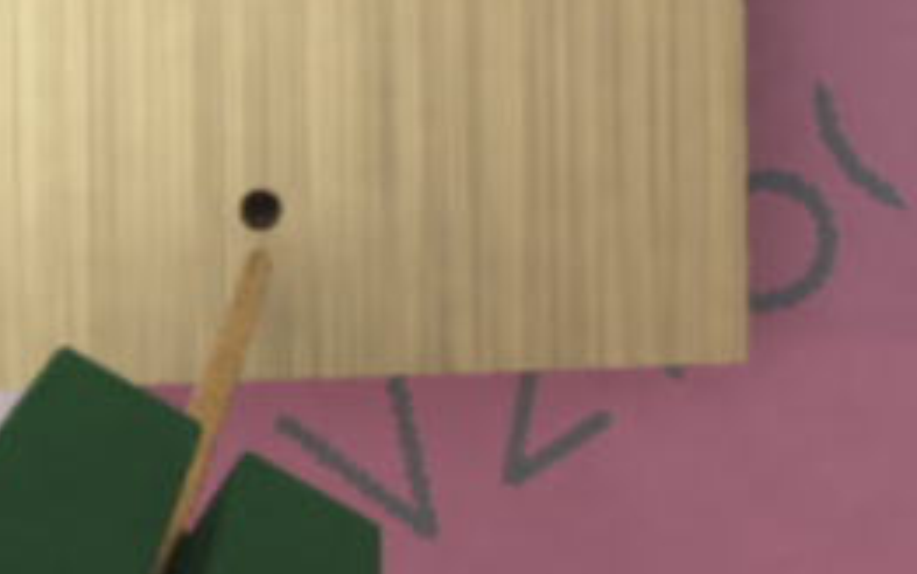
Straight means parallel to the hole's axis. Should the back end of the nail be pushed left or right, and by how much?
Right, 6°

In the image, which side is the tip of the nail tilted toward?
Right

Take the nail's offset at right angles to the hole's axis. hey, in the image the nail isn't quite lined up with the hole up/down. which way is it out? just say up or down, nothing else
down

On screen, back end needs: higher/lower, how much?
Higher, 13°

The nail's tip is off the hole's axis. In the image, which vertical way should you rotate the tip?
Down

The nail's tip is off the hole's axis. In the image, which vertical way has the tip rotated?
Up
